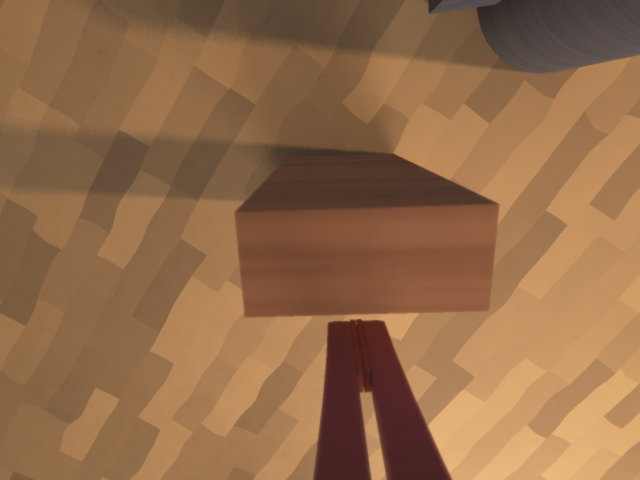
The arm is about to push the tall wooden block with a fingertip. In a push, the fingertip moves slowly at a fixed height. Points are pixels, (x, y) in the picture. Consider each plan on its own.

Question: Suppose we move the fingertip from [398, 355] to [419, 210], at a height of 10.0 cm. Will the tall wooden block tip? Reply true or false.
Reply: true

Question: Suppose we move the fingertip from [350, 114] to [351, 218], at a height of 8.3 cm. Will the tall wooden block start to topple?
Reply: Yes
